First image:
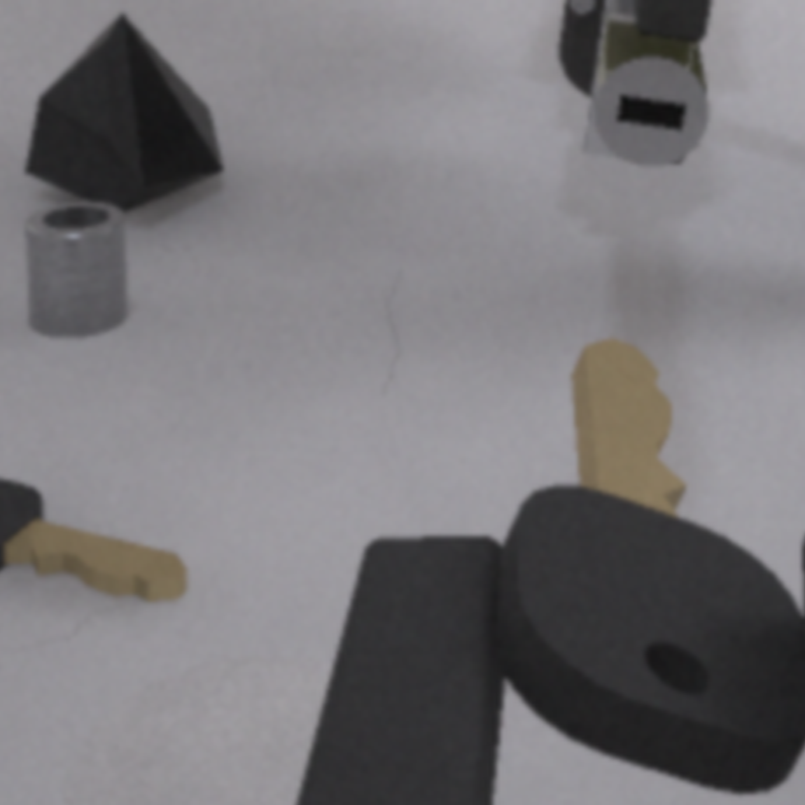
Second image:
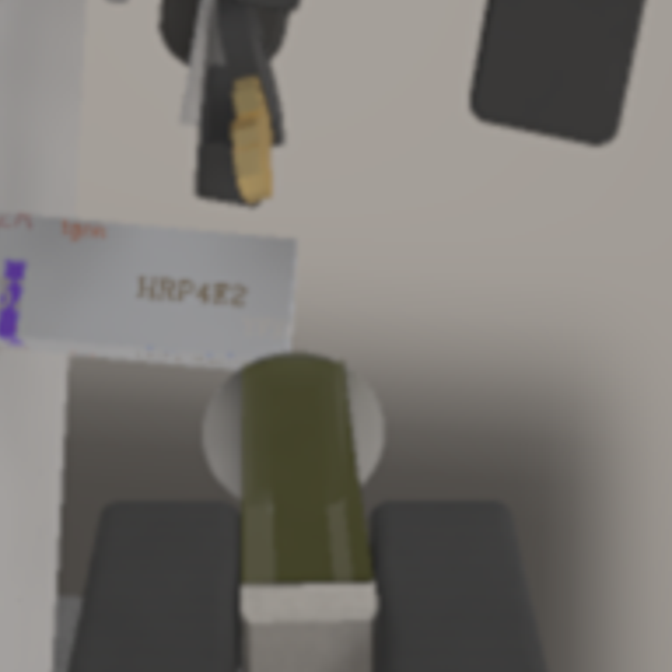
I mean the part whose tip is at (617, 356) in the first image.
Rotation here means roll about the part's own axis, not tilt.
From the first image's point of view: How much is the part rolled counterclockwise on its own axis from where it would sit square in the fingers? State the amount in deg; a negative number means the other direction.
-26
